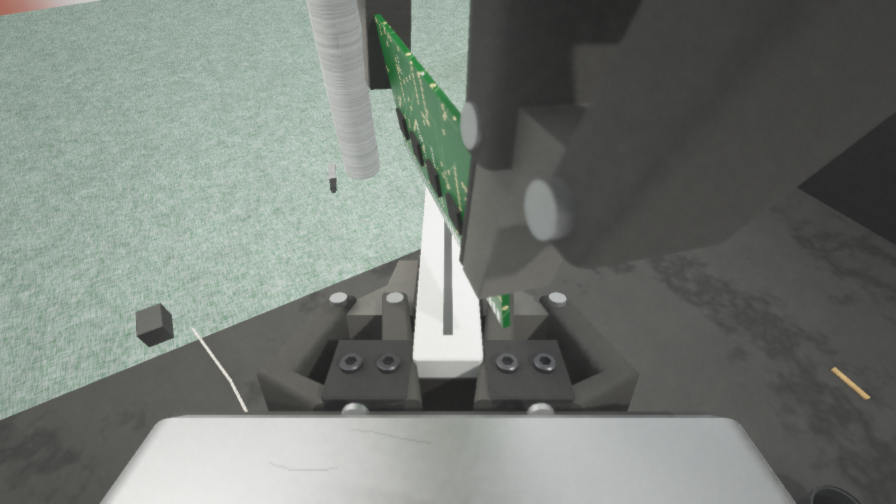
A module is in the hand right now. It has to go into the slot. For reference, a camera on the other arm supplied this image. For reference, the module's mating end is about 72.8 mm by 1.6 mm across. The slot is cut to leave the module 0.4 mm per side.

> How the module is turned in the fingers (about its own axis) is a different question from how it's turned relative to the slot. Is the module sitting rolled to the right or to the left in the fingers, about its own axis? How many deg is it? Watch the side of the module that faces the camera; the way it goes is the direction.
right, 0.7°
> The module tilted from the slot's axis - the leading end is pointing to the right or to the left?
right
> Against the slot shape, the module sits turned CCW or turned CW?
CCW
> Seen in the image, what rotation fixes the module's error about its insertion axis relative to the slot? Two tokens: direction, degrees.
clockwise 19.2
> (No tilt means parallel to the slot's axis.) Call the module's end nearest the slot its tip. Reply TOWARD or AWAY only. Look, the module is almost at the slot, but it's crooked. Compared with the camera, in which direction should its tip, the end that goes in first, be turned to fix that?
TOWARD
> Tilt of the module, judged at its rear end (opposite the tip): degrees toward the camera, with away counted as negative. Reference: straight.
6.8°
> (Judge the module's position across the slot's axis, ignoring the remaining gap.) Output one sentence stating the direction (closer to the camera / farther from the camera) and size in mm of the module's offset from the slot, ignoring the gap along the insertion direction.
The module is 9.4 mm closer to the camera.
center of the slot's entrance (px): [447, 235]
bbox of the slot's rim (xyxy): [442, 174, 453, 332]
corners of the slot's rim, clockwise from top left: [444, 174], [451, 174], [453, 332], [442, 332]
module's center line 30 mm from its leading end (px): [426, 109]
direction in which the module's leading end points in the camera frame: [0.13, 0.67, 0.73]
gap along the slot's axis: 13.5 mm
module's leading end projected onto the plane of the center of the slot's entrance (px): [446, 256]
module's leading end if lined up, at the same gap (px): [447, 197]
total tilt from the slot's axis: 10.1°
